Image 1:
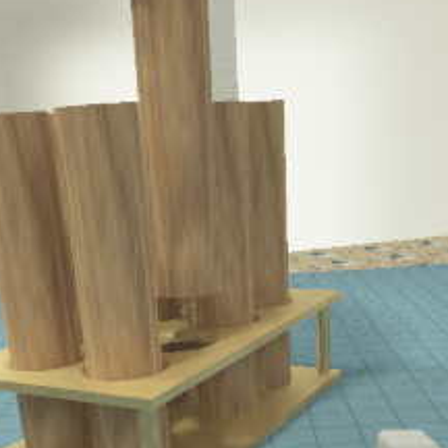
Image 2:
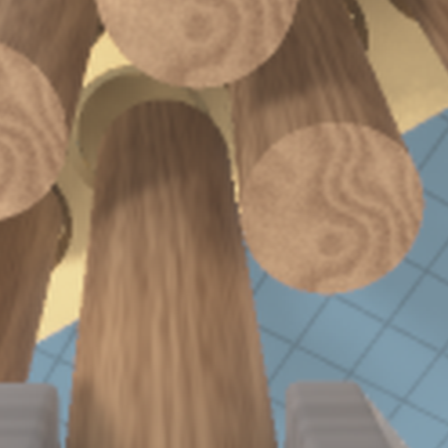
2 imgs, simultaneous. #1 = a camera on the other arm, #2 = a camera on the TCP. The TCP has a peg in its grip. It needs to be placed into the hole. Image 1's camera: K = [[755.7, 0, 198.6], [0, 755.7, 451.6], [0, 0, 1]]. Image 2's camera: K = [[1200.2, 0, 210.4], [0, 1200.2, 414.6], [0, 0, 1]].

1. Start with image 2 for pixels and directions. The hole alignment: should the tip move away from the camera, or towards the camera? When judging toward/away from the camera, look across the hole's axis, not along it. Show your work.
Image 2: tip at (163, 164), hole at (140, 138)
Image 1: tip at (186, 291), hole at (179, 341)
Let g be the gap along the axis, d the offset away from image 2's camera, and s the offset to the right in image 2
s ≈ 4.4 mm
In image 2 it looks 3.8 mm out along the axis: 0.34 g + 0.94 d - 0.03 s = 3.8
In image 1 it looks 15.5 mm out along the axis: 0.97 g - 0.24 d + 0.08 s = 15.5
Solving: g = 15.3 mm, d = -1.3 mm
Final answer: Away
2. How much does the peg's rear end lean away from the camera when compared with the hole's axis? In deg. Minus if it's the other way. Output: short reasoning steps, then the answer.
Tip at (163, 164)
50 mm back along its center line: (167, 297)
If it were straight, that would be at (156, 304)
The difference has a component of 7.6 px towards the camera
At about 6.87 px/mm, that's 7.6 / 6.87 = 1.1 mm
Its rear end leans asin(1.1 / 50) = 1° that way, so its tip points away from the camera
Final answer: -1
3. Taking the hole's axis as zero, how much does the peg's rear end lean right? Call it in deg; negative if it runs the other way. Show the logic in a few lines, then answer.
Tip at (163, 164)
50 mm back along its center line: (167, 297)
If it were straight, that would be at (156, 304)
The difference has a component of 10.6 px right
At about 7.7 px/mm, that's 10.6 / 7.7 = 1.4 mm
Its rear end leans asin(1.4 / 50) = 2° that way, so its tip points left
Final answer: 2
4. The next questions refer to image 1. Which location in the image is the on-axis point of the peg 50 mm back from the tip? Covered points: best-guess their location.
(176, 123)
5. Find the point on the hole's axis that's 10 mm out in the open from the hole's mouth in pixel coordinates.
(176, 310)
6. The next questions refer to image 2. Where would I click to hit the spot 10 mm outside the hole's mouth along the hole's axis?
(137, 158)
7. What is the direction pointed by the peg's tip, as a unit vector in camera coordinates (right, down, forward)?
[-0.04, -0.52, 0.85]
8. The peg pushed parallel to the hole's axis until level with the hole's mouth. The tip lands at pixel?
(165, 133)
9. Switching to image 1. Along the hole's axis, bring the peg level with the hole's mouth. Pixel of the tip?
(190, 338)
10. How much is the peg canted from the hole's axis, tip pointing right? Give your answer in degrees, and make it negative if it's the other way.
-1
